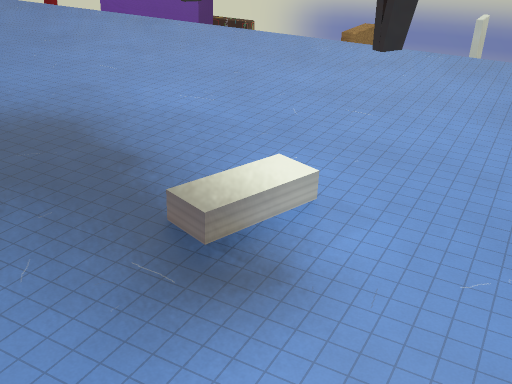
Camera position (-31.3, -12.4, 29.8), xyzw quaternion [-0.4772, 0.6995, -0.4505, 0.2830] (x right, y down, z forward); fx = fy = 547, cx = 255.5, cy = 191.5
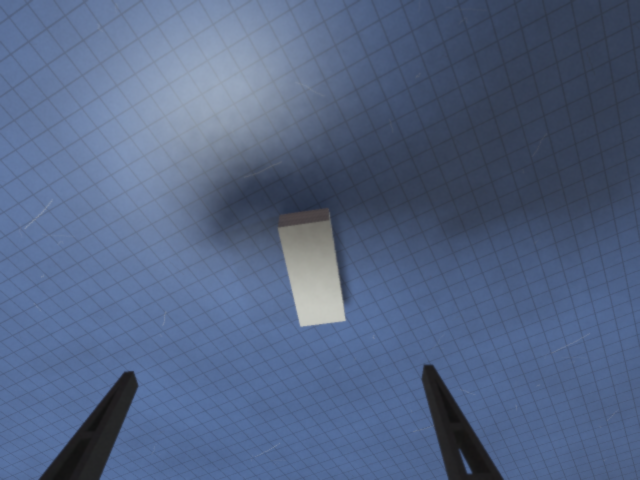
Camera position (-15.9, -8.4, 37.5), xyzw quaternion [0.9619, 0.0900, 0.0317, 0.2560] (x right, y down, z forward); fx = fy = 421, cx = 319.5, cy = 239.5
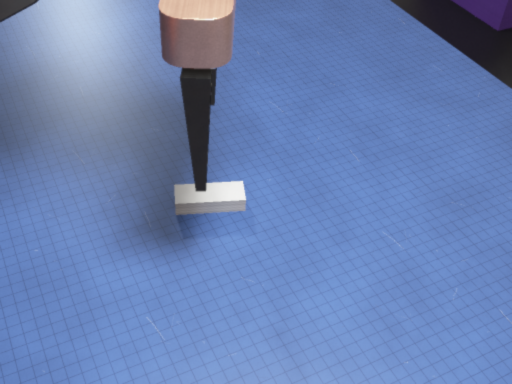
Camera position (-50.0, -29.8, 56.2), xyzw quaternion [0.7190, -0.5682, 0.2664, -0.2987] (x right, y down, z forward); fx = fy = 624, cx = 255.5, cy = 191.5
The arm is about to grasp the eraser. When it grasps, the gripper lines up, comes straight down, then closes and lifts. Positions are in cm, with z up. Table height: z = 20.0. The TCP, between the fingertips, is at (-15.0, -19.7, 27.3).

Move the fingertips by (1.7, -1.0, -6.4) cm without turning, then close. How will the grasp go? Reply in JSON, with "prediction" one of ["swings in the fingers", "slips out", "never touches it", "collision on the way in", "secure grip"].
{"prediction": "secure grip"}
